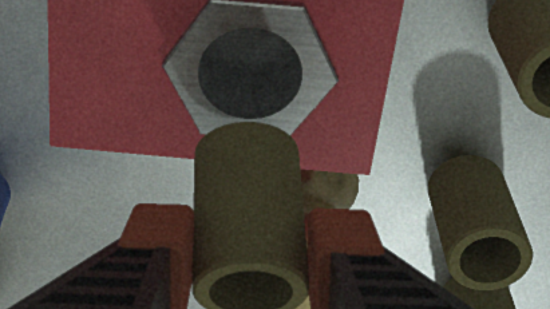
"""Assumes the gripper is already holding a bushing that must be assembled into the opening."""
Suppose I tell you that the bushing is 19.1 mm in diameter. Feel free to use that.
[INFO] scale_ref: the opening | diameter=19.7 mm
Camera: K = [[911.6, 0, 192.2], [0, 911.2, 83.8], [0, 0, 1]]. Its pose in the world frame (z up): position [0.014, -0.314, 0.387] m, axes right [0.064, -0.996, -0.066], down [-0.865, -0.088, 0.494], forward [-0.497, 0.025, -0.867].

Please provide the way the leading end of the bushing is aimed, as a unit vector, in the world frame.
[0.29, 0.07, -0.95]

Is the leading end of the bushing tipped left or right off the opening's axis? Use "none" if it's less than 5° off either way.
none

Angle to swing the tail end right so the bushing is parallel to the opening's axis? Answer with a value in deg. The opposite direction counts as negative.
-2

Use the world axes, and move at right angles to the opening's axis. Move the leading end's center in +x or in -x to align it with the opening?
+x

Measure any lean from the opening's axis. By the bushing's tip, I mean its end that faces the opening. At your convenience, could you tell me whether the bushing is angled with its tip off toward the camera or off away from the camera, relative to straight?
Toward

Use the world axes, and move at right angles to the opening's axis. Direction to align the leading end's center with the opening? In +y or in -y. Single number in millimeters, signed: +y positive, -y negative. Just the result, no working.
0.5

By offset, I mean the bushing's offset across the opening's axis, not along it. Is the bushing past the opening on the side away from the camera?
Yes

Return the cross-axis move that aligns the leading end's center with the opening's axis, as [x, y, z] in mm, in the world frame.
[10.6, 0.5, 0.0]
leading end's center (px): [246, 155]
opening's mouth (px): [249, 74]
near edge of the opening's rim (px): [251, 27]
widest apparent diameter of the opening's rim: 105 px
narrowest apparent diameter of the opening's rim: 91 px
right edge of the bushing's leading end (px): [298, 155]
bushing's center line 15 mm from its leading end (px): [248, 224]
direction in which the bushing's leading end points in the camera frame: [0.02, -0.73, 0.68]
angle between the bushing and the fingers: 37°
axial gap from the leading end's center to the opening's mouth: 11.5 mm
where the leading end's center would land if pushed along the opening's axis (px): [247, 122]
